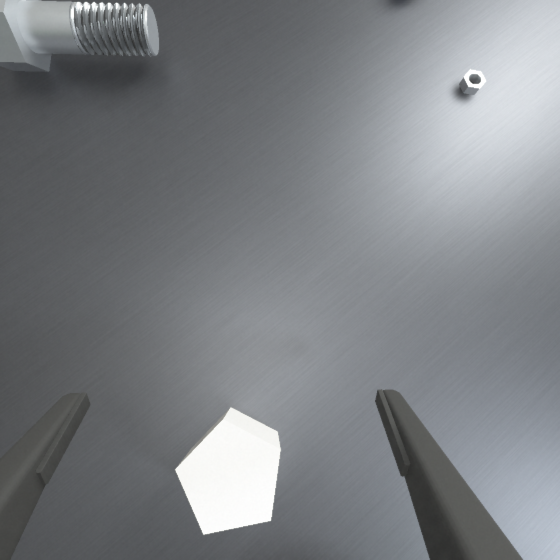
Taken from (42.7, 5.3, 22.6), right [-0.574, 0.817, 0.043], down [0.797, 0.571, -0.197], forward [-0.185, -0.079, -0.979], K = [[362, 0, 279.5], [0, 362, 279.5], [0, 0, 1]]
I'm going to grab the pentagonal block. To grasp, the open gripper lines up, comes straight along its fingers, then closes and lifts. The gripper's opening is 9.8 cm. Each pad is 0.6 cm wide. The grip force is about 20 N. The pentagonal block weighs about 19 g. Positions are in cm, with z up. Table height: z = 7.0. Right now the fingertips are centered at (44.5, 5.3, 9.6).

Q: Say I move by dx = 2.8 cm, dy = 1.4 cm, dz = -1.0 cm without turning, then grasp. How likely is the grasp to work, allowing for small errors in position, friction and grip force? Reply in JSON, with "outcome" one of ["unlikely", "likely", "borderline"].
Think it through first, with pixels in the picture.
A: Open fingertips: (81, 486) and (359, 480)
Their height above the table: 1.5 cm
Way in: clear.
The fingers overlap it by 1.6 cm from their tips.
Width at the pads: 2.8 cm
Once gripped, the pads press on it about 20° from head-on.
Weight: about 19 g
Center of mass: (234, 464)
The pads can hold that.
Answer: {"outcome": "likely"}
